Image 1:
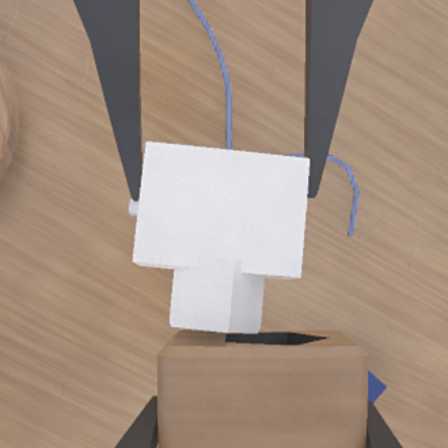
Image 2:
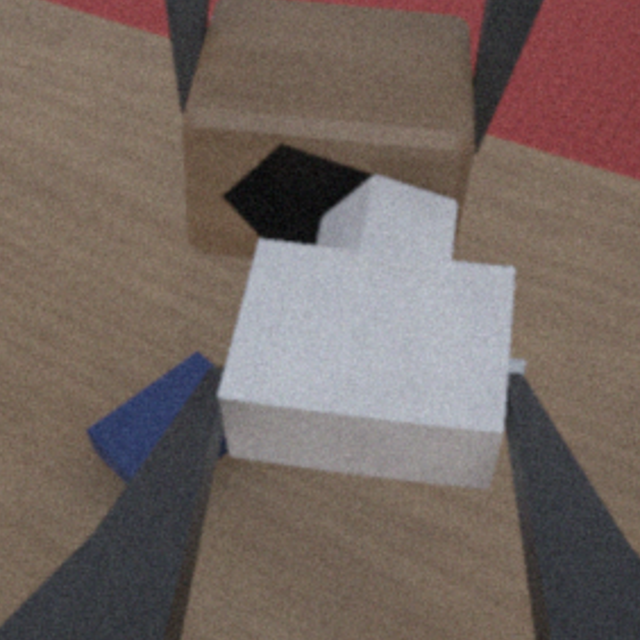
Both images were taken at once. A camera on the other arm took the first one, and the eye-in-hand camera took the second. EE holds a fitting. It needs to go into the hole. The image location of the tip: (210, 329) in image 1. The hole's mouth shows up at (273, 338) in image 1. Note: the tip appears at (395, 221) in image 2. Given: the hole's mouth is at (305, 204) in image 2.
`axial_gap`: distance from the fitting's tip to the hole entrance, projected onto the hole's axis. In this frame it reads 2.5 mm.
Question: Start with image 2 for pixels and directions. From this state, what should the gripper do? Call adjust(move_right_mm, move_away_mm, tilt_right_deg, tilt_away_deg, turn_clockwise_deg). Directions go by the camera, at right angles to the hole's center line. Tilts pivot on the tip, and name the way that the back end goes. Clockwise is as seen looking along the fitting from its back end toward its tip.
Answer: adjust(-17.4, 0.2, 5, -4, 4)
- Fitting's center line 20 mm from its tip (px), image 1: (216, 257)
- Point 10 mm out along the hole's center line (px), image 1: (273, 302)
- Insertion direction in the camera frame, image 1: [-0.01, 1.00, -0.08]
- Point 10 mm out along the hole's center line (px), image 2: (300, 243)
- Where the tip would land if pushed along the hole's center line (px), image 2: (396, 211)
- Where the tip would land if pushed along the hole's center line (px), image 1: (210, 337)
